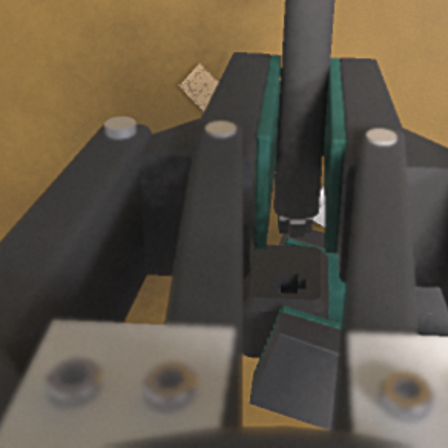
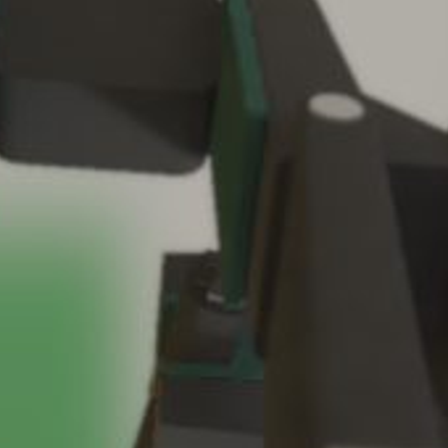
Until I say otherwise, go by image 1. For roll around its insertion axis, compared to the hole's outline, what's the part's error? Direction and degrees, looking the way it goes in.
Counterclockwise 10°

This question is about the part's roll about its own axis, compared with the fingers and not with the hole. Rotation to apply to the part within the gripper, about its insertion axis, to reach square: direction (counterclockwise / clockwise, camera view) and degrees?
clockwise, 10°

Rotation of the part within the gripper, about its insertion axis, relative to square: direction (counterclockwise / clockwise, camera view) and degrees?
counterclockwise, 10°

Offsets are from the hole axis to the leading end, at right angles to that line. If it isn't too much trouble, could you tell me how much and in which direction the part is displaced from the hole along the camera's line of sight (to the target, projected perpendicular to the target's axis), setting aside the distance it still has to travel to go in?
13.9 mm toward the camera

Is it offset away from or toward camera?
Toward

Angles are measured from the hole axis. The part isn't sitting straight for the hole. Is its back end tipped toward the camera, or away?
Away

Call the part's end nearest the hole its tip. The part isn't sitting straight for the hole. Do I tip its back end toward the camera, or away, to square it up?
Toward
